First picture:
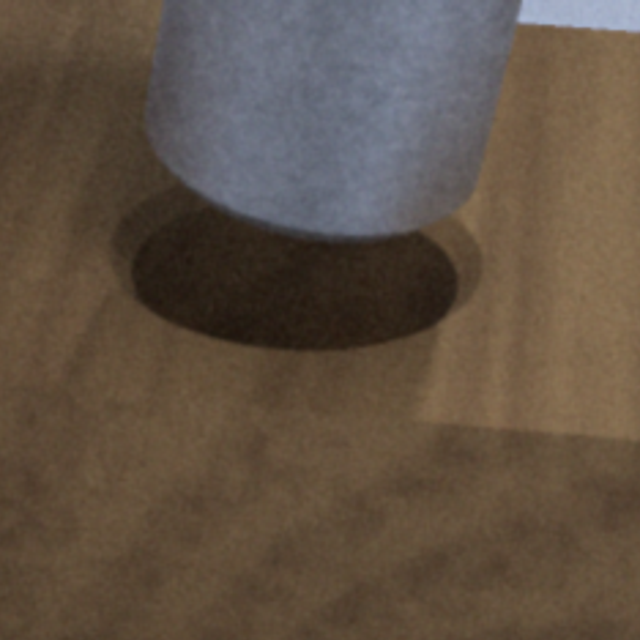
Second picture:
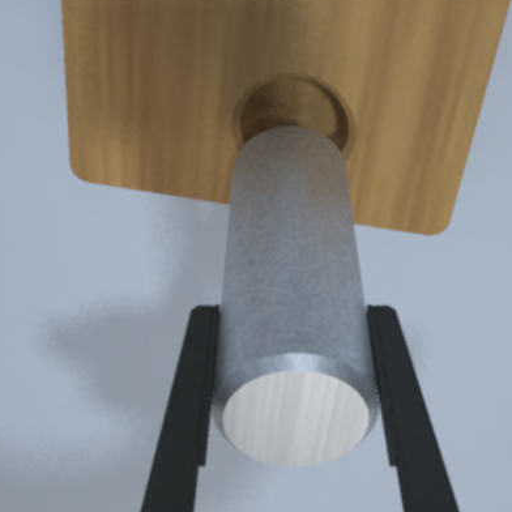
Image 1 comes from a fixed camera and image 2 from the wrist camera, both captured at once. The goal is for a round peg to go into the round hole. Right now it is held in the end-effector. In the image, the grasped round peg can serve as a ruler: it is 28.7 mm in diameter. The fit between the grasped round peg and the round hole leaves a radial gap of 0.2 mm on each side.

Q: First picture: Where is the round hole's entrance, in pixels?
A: (296, 255)

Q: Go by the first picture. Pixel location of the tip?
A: (308, 161)

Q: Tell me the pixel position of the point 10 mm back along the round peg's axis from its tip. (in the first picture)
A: (330, 56)

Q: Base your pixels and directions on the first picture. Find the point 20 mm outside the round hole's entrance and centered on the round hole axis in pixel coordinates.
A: (308, 44)

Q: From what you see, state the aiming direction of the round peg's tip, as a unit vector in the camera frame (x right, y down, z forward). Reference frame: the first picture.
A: [-0.15, 0.74, 0.66]

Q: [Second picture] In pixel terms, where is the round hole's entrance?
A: (293, 131)

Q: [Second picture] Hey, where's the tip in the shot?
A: (289, 172)

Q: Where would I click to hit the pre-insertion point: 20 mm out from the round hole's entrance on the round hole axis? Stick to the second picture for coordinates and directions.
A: (284, 168)

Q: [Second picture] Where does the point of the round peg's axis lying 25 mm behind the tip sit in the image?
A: (291, 231)

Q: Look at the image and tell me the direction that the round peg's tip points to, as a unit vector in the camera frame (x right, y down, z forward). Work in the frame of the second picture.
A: [0.00, -0.58, 0.81]

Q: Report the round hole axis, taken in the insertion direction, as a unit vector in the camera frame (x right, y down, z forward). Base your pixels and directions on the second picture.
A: [0.13, -0.53, 0.84]

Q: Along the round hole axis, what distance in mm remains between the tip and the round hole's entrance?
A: 11.9 mm

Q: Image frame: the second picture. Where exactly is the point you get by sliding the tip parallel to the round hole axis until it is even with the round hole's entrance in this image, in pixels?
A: (294, 150)

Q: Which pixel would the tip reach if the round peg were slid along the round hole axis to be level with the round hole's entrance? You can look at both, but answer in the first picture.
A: (301, 286)

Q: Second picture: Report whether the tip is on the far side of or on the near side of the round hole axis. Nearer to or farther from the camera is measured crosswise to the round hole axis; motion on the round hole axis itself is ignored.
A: Far side

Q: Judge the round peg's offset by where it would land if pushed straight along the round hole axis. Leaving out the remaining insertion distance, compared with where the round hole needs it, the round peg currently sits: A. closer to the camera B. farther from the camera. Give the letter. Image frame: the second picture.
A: B

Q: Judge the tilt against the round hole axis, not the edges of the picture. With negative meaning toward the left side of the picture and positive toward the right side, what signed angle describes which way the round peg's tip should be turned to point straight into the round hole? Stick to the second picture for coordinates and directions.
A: +8°

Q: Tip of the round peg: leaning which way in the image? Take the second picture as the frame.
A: Left

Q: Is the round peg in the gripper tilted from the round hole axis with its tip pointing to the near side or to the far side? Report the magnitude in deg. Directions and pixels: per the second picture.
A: 1 degree to the near side

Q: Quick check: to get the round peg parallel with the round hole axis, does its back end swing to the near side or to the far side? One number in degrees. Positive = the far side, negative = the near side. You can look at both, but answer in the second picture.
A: -1

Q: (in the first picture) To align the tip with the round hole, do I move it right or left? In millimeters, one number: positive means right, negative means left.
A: -0.6
